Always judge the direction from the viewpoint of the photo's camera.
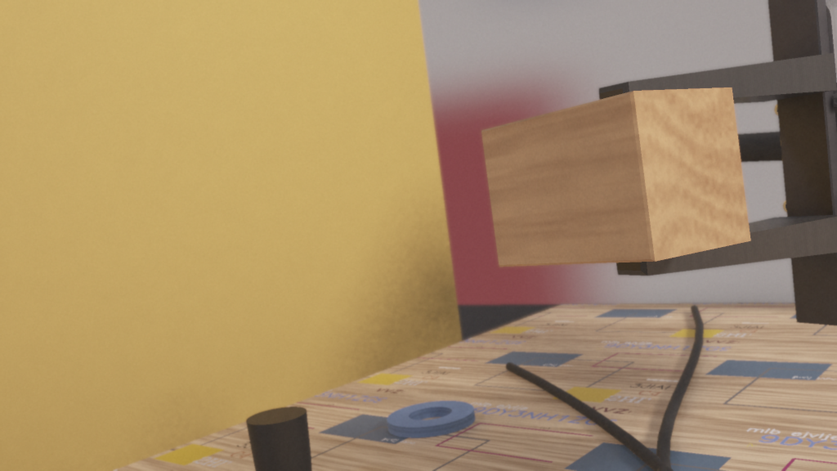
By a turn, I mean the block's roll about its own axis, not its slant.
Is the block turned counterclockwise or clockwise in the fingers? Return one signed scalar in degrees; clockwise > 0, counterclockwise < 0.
-2
